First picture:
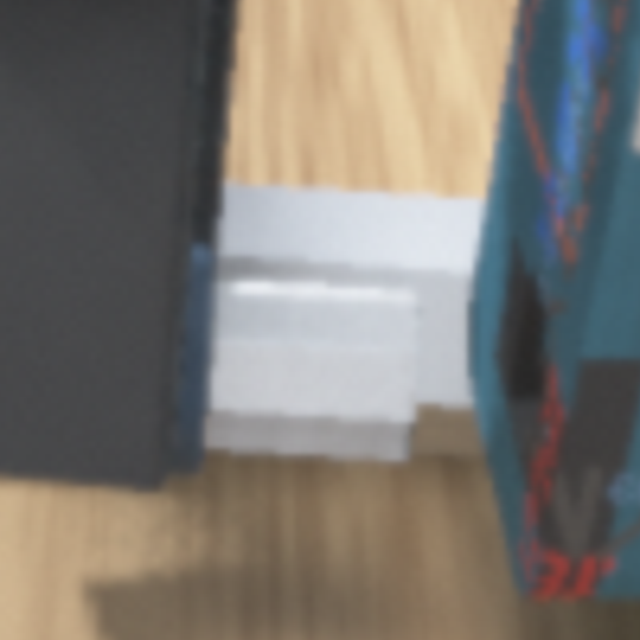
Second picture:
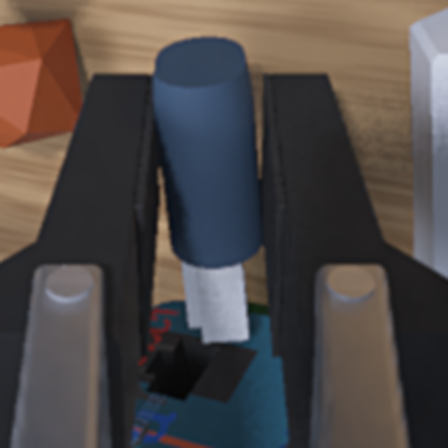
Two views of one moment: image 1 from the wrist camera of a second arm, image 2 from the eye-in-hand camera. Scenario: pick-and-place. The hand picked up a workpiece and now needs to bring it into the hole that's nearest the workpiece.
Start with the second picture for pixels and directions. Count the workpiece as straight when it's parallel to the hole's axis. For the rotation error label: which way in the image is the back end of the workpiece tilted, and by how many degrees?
Right, 5°

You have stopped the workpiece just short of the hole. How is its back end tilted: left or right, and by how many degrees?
Right, 5°

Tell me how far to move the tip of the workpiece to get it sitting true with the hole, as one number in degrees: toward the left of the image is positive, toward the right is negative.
-5°

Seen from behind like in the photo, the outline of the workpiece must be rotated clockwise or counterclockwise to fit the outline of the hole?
clockwise

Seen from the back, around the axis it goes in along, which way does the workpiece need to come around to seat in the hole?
Clockwise

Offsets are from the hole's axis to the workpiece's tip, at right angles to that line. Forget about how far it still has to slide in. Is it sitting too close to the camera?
No

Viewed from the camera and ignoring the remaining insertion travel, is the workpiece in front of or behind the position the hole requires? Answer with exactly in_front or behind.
behind

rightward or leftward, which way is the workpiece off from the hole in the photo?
rightward

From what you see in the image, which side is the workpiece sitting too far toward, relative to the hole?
The right

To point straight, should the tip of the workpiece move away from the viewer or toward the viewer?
toward

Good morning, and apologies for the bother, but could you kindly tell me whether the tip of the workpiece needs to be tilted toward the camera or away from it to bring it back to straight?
Toward

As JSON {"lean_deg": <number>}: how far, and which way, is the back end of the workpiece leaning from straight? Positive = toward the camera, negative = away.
{"lean_deg": 2}
